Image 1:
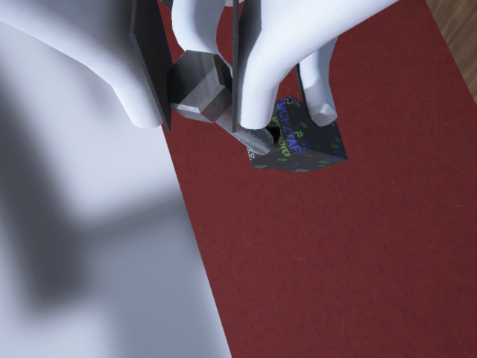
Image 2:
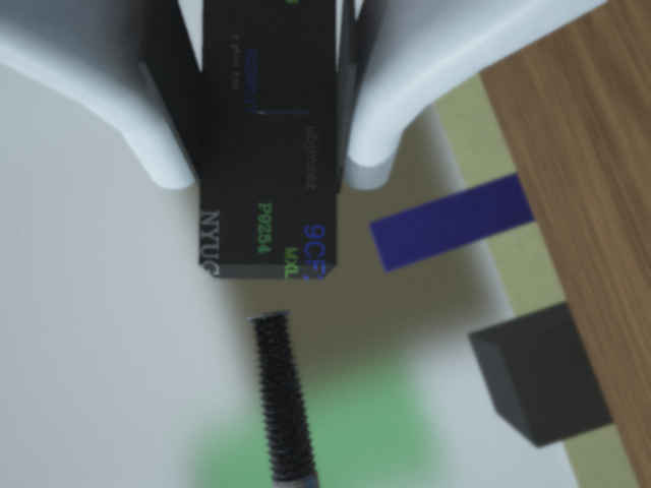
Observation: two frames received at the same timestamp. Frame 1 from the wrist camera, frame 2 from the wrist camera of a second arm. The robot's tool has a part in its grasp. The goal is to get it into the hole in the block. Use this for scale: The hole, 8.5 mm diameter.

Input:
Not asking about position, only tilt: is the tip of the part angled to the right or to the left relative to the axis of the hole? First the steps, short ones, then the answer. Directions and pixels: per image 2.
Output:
Tip at (268, 313)
20 mm back along its center line: (287, 431)
If it were straight, that would be at (268, 430)
The difference has a component of 19.2 px to the right
At about 5.9 px/mm, that's 19.2 / 5.9 = 3.3 mm
Its back end leans asin(3.3 / 20) = 9° that way, so its tip points to the left
Answer: left
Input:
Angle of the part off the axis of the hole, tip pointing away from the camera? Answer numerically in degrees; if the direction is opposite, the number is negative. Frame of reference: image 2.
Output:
+6
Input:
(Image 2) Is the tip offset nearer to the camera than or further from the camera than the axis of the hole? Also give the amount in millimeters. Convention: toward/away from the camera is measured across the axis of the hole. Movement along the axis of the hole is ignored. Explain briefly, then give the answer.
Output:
Image 2: tip at (268, 313), hole at (272, 279)
Image 1: tip at (262, 143), hole at (268, 133)
Let g be the gap along the axis, d the offset away from image 2's camera, and s the offset to the right in image 2
s ≈ -0.6 mm
In image 2 it looks 6.0 mm out along the axis: 1.0 g = 6.0
In image 1 it looks 3.6 mm across the axis (down is positive): 0.86 d - 0.51 s = 3.6
Solving: g = 6.0 mm, d = 3.8 mm
Answer: 3.8 mm further
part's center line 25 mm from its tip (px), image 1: (237, 121)
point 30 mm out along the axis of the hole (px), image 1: (226, 121)
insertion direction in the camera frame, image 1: [0.45, 0.01, 0.89]
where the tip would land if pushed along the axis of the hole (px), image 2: (269, 279)
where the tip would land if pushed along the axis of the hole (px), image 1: (269, 145)
